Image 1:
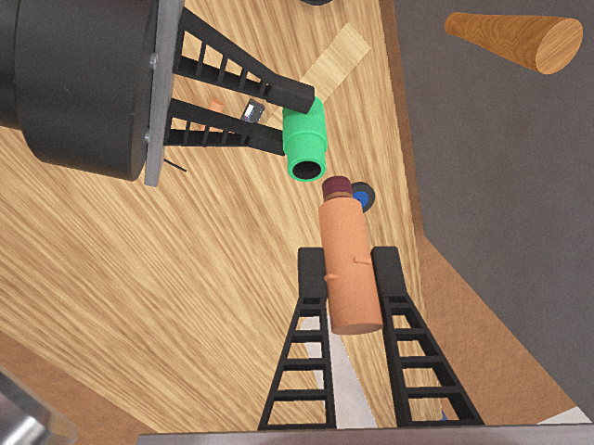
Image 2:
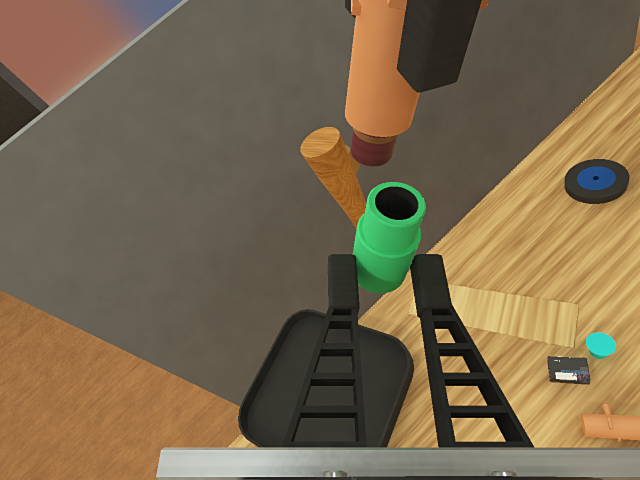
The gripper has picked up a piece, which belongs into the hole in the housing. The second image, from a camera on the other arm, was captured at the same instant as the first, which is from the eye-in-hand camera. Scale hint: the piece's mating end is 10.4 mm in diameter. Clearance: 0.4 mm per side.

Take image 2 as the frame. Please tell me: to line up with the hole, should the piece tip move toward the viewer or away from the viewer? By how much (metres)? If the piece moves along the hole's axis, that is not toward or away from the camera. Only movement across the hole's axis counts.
Toward, 0.006 m

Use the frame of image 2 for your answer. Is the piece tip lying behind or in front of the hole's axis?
Behind
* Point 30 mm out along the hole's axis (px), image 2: (424, 102)
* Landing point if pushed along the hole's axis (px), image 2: (366, 179)
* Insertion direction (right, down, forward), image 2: [0.00, 0.56, 0.83]
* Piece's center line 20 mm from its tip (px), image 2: (385, 76)
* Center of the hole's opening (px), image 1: (306, 170)
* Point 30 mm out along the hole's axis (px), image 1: (311, 238)

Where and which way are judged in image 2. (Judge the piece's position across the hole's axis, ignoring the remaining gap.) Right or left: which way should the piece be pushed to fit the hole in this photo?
It should be pushed to the right.

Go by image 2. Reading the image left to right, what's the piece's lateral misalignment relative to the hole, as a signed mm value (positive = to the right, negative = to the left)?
-9 mm
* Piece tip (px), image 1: (335, 183)
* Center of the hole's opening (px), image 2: (396, 202)
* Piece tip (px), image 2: (371, 152)
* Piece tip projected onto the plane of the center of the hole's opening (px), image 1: (333, 163)
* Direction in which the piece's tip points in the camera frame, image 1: [-0.06, -0.88, 0.48]

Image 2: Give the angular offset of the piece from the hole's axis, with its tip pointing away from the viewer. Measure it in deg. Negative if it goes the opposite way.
-3

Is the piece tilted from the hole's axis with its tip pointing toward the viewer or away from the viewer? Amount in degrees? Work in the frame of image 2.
Toward, 3 degrees

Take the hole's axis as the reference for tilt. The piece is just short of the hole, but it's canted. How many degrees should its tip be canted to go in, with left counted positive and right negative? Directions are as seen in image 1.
-2°

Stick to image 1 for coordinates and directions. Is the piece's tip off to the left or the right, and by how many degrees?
The left, 2°
